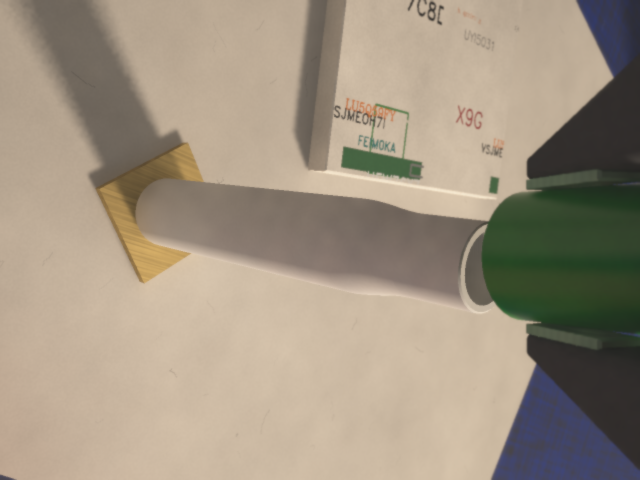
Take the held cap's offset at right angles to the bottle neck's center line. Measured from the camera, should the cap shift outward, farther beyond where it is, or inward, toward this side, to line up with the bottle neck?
Outward
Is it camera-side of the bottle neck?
Yes.
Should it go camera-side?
No.
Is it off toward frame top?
Yes
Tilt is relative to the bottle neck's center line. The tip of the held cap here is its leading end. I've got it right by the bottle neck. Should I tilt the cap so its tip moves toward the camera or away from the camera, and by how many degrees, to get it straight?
Tip toward the camera, 10°
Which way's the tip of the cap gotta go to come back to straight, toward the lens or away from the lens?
Toward
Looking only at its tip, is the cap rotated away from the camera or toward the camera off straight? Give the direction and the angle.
Away from the camera, 10°
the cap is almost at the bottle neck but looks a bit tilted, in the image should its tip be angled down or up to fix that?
its tip should be angled up.
